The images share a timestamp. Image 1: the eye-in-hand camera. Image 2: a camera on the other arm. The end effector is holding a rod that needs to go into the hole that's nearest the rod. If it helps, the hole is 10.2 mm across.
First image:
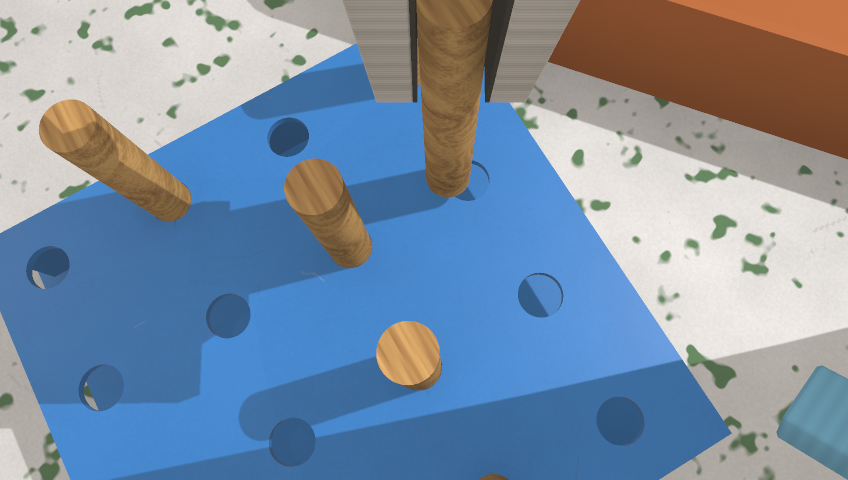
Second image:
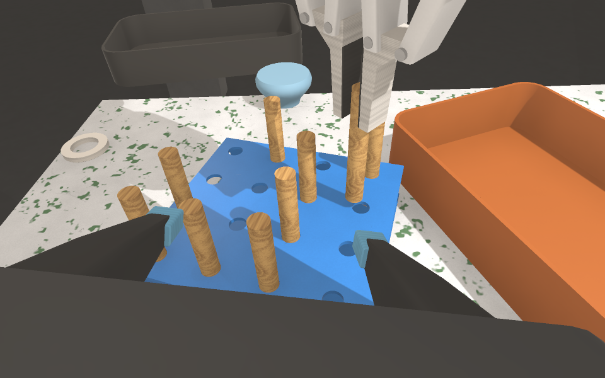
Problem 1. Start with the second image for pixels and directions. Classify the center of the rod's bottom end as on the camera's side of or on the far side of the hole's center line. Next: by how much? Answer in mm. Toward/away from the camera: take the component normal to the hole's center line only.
Far side, 2.2 mm
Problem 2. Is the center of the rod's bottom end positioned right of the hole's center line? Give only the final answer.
No
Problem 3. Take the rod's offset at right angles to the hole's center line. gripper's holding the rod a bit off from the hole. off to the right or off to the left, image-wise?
to the left
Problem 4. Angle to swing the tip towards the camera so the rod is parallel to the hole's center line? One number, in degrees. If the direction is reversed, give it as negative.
0
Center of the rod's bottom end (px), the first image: x=447, y=176
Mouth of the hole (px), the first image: x=467, y=180
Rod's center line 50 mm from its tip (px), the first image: x=451, y=66
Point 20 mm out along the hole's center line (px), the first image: x=471, y=148
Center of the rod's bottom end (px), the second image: x=353, y=196
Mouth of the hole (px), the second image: x=360, y=207
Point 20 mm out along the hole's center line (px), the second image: x=363, y=181
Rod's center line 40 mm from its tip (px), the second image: x=358, y=139
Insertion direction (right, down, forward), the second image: [0.04, 0.75, 0.66]
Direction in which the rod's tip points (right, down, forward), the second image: [0.03, 0.75, 0.67]
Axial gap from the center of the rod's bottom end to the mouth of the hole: 5.7 mm
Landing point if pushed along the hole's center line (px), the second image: x=353, y=204
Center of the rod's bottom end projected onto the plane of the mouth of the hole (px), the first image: x=447, y=184
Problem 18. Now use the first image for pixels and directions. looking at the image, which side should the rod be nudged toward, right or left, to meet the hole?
right
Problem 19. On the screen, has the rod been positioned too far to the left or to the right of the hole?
It has been positioned too far to the left.
